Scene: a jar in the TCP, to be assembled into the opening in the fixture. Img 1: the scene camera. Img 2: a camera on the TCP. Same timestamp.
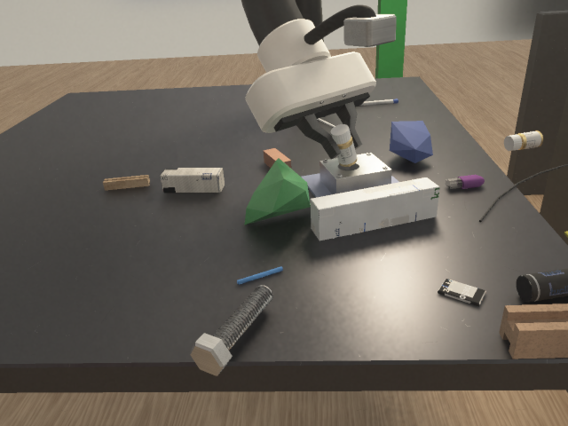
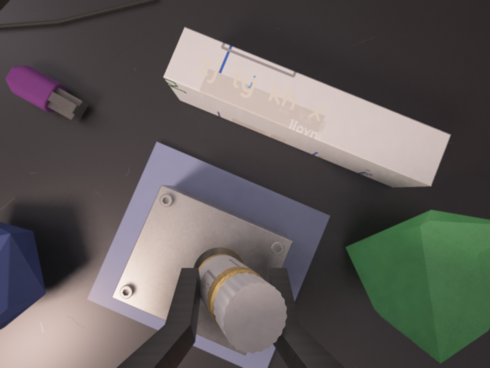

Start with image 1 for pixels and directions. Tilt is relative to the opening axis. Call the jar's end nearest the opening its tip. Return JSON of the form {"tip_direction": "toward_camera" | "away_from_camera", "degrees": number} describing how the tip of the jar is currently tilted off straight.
{"tip_direction": "away_from_camera", "degrees": 14.7}

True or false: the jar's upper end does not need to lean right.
false

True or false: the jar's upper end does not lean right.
true
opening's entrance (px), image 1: x=348, y=166
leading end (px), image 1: x=348, y=162
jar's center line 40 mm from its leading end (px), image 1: x=340, y=133
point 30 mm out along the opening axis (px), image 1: x=348, y=141
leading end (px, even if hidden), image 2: x=218, y=277
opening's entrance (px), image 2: x=219, y=274
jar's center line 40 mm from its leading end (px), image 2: x=250, y=310
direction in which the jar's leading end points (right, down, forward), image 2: [-0.33, 0.05, 0.94]
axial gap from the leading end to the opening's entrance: 5.5 mm
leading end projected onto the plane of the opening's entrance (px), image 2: x=219, y=274
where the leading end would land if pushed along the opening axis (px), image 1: x=348, y=166
